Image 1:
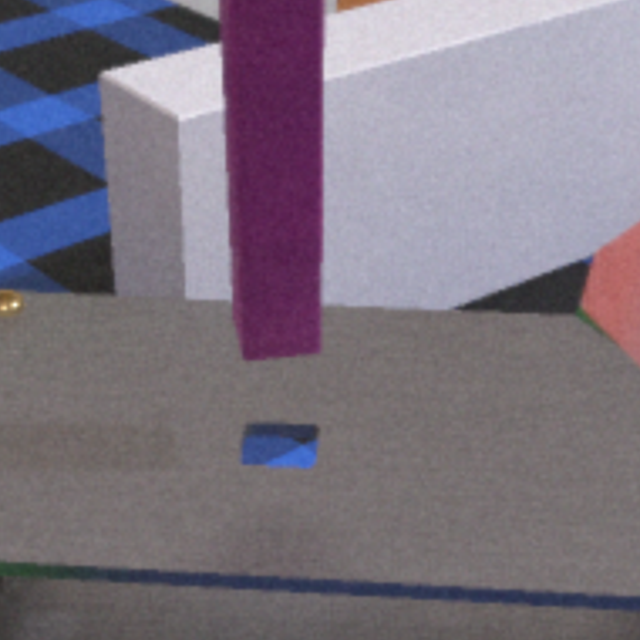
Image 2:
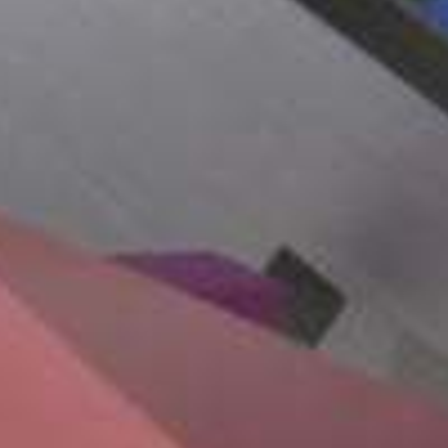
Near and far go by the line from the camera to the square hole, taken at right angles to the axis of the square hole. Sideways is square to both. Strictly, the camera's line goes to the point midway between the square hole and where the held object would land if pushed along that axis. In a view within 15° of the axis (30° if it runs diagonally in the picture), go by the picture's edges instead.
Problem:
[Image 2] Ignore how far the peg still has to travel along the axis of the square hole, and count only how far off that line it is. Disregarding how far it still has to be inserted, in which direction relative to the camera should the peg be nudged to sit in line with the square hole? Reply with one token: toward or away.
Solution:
away
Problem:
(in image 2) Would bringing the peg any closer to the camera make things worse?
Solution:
Yes
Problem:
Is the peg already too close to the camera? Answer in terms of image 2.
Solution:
Yes
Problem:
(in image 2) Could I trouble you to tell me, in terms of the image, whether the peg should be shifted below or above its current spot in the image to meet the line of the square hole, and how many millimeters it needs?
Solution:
Below, 1.7 mm
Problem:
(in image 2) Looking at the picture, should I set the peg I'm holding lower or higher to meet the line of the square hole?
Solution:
lower
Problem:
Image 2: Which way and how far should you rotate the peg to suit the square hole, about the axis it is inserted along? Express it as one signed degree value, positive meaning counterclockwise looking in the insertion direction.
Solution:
-14°
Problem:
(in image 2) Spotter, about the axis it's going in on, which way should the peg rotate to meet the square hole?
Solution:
Clockwise
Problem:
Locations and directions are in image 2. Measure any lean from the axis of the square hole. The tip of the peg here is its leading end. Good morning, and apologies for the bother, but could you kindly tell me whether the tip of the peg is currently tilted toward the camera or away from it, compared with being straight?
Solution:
Away
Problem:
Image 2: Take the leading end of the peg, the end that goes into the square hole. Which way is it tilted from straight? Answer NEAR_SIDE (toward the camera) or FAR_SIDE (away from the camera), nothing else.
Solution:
FAR_SIDE
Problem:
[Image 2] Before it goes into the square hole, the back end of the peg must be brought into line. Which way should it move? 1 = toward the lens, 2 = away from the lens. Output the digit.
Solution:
2
